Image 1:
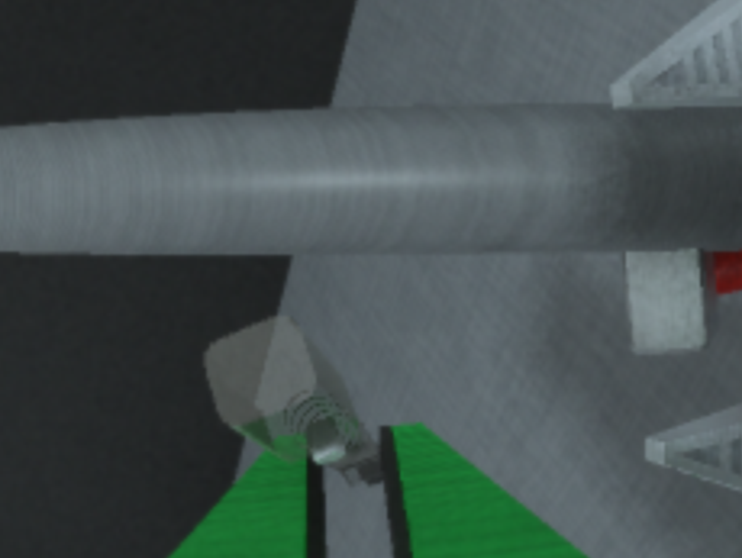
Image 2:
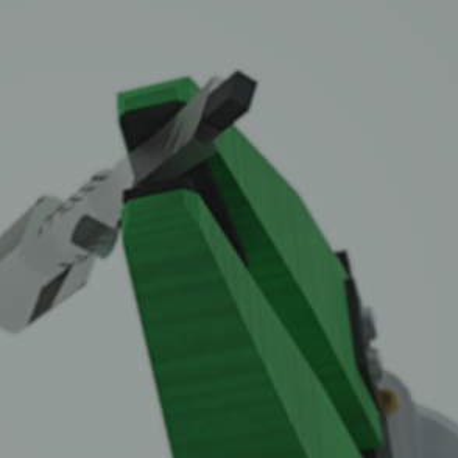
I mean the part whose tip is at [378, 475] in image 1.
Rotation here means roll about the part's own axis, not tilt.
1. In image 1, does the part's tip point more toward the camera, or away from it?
away

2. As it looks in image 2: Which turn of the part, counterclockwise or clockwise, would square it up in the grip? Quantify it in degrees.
counterclockwise, 14°

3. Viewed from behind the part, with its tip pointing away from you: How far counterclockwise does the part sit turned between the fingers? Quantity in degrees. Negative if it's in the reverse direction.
14

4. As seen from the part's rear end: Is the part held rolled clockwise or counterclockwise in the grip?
counterclockwise

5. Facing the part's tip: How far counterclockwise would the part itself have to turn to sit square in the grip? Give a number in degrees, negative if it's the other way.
14
